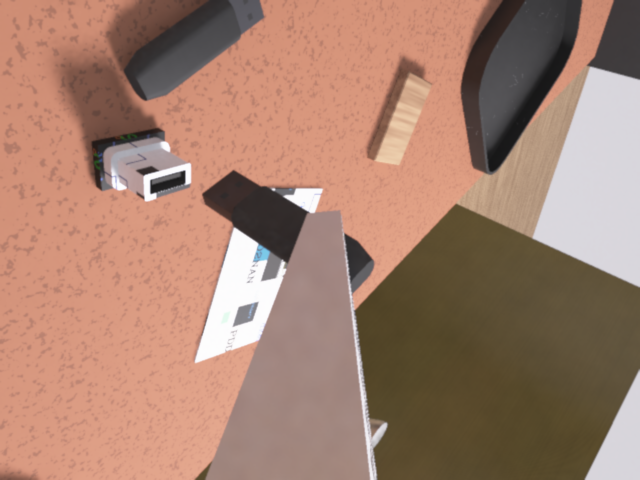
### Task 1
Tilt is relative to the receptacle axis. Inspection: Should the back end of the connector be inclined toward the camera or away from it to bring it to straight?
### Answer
The back end should be inclined 3.4° toward the camera.
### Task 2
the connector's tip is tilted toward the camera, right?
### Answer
yes
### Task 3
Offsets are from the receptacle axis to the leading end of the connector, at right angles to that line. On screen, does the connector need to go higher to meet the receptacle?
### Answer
No
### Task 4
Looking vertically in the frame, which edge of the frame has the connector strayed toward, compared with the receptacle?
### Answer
The top edge
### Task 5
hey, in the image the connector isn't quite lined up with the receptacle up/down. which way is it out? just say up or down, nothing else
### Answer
up
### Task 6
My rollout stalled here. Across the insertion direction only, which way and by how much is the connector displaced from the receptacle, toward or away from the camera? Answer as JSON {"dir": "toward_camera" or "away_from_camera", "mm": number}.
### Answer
{"dir": "away_from_camera", "mm": 1.7}
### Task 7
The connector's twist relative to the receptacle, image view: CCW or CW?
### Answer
CCW
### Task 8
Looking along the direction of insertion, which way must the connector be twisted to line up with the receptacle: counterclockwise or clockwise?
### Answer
clockwise
